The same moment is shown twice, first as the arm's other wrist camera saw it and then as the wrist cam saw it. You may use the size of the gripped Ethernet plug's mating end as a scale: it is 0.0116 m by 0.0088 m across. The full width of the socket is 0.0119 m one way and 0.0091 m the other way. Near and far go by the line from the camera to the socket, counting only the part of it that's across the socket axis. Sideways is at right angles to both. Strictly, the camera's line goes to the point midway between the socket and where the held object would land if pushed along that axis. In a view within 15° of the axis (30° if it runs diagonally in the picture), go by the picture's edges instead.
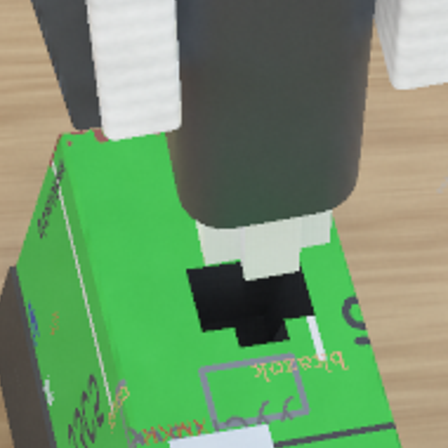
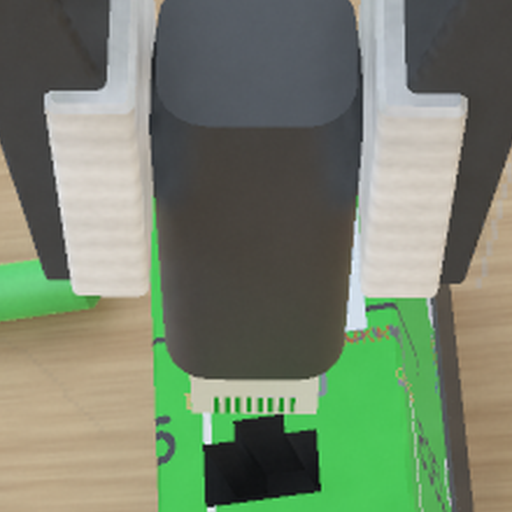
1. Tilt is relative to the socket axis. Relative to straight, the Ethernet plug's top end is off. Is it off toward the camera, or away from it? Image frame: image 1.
toward
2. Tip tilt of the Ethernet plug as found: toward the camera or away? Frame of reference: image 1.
As found, the tip is tilted 8° away from the camera.
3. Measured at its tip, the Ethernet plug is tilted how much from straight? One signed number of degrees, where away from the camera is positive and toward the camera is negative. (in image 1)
+8°
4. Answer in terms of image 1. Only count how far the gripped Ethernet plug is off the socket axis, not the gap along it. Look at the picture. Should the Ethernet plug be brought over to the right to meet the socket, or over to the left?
right
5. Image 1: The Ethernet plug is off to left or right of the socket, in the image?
Left
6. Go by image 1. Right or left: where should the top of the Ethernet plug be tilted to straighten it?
right
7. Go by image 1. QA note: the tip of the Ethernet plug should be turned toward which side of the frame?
Left
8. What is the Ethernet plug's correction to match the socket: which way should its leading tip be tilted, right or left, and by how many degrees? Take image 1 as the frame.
Left, 11 degrees
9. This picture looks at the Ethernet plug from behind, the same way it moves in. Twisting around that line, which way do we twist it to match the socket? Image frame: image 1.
Counterclockwise.
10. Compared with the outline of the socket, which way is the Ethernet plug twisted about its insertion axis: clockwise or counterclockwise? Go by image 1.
It's twisted clockwise.
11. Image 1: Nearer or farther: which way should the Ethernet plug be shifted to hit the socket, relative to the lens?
Farther
